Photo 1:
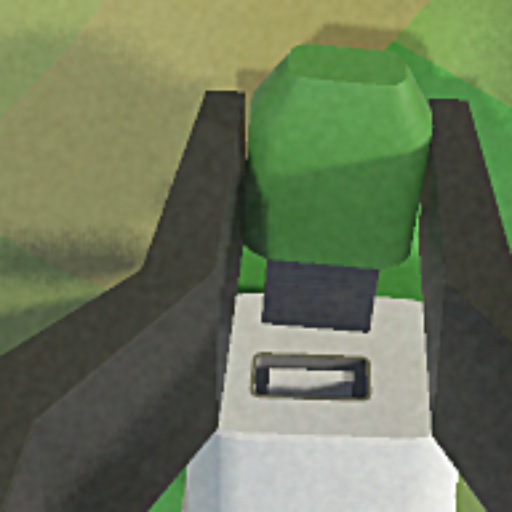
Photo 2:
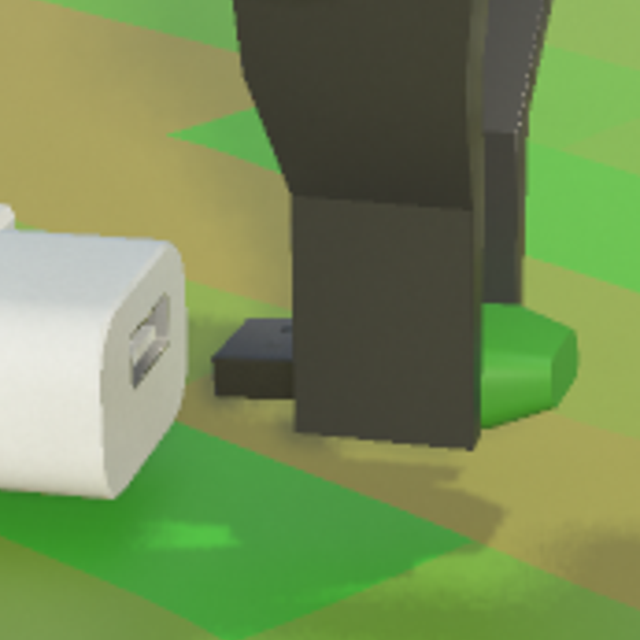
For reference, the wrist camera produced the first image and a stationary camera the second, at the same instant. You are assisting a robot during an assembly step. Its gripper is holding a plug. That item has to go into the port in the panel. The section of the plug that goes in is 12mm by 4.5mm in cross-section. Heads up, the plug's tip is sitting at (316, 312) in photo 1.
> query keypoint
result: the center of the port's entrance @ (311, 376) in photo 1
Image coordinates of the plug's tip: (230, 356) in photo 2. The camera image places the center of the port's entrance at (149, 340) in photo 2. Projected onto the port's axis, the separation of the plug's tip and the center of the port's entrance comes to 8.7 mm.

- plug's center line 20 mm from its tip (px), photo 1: (333, 179)
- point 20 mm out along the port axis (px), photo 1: (318, 241)
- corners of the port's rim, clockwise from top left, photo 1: (256, 355), (366, 359), (367, 398), (253, 394)
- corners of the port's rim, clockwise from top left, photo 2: (165, 294), (167, 342), (133, 387), (131, 338)
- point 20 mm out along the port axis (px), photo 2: (338, 355)
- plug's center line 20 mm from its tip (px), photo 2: (419, 363)
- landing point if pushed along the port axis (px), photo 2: (149, 350)
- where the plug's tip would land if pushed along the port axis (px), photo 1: (312, 369)
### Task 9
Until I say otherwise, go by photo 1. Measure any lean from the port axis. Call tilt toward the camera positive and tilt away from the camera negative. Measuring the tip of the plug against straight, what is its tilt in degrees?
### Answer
-3.7°
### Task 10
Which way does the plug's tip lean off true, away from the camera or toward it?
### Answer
Away
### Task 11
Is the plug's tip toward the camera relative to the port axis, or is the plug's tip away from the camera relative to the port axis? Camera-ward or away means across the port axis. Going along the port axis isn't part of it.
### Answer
away
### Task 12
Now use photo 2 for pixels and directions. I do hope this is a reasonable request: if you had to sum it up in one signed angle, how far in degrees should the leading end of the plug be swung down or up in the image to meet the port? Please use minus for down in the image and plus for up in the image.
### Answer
+2.4°
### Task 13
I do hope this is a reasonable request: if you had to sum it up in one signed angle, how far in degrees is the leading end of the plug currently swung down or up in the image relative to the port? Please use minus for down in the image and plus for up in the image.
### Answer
-2.4°
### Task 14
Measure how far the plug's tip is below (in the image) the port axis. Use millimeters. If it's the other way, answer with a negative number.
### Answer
+1.0
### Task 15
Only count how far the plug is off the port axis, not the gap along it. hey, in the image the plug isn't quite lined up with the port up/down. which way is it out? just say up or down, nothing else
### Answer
down
